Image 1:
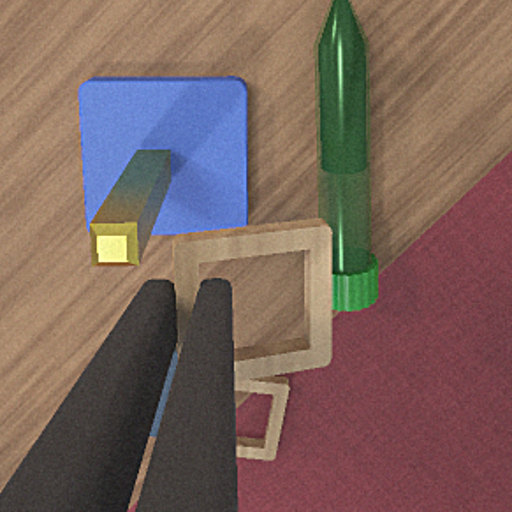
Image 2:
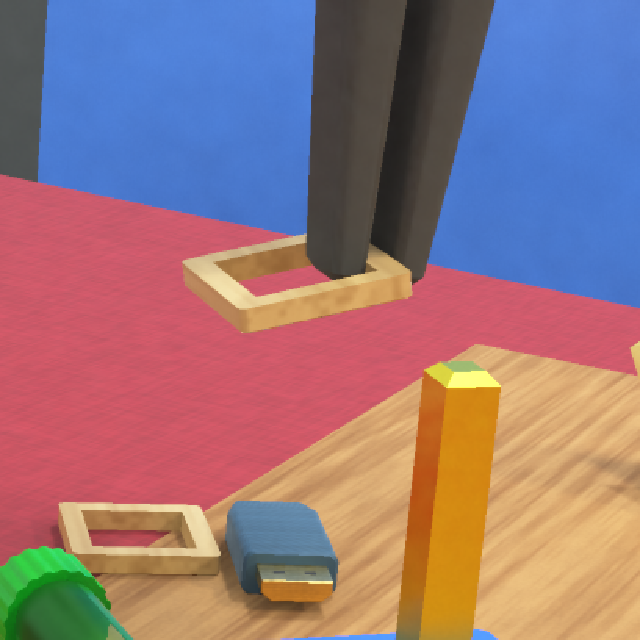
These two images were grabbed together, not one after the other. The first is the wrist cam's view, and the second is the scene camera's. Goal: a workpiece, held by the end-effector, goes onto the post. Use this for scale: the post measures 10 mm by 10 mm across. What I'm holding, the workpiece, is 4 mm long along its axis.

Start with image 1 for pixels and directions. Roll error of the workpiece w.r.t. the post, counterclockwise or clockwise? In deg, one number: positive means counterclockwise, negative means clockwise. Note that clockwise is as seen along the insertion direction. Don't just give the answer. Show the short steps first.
Across its leading end, its midline runs from (175, 307) to (325, 286)
Matched to the post, that would run from (175, 306) to (325, 287)
So it's rolled about 1° counterclockwise
Answer: 1

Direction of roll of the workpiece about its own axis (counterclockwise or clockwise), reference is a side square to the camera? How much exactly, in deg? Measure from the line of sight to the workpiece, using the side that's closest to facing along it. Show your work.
Across its leading end, its midline runs from (175, 307) to (325, 286)
Square to the camera, that would run from (179, 328) to (321, 265)
So it's rolled about 18° clockwise
Answer: clockwise, 18°

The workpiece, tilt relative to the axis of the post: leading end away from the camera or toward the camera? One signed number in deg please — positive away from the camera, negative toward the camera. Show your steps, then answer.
Leading end at (252, 296)
10 mm back along its center line: (262, 324)
If it were straight, that would be at (252, 325)
The difference has a component of 2.7 px toward the camera
At about 5.07 px/mm, that's 2.7 / 5.07 = 0.5 mm
Its back end leans asin(0.5 / 10) = 3° that way, so its leading end points away from the camera
Answer: 3

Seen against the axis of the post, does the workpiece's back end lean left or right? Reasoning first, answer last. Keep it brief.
Leading end at (252, 296)
10 mm back along its center line: (262, 324)
If it were straight, that would be at (252, 325)
The difference has a component of 10.1 px right
At about 5.47 px/mm, that's 10.1 / 5.47 = 1.8 mm
Its back end leans asin(1.8 / 10) = 10° that way, so its leading end points left
Answer: right
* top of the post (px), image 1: (112, 249)
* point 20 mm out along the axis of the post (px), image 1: (87, 298)
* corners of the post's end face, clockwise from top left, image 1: (97, 236), (125, 235), (127, 261), (98, 262)
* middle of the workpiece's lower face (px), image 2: (296, 290)
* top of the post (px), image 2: (463, 366)
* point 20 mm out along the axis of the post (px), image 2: (475, 252)
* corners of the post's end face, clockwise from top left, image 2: (440, 362), (472, 361), (486, 371), (454, 372)
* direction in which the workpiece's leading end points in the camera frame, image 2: [0.12, 0.92, 0.37]
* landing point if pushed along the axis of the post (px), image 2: (290, 362)
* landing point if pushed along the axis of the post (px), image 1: (252, 266)
